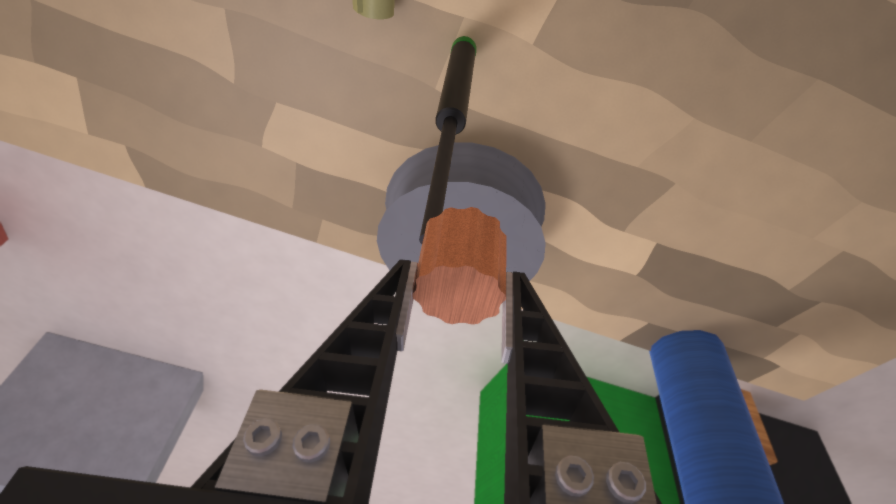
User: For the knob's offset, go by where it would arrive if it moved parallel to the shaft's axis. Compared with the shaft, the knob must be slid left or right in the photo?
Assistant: Left
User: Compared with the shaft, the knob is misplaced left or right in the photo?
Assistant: Right
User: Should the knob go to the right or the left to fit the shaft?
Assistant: It should go to the left.
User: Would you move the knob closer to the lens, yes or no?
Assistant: No
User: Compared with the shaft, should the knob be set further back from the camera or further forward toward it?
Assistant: Further back
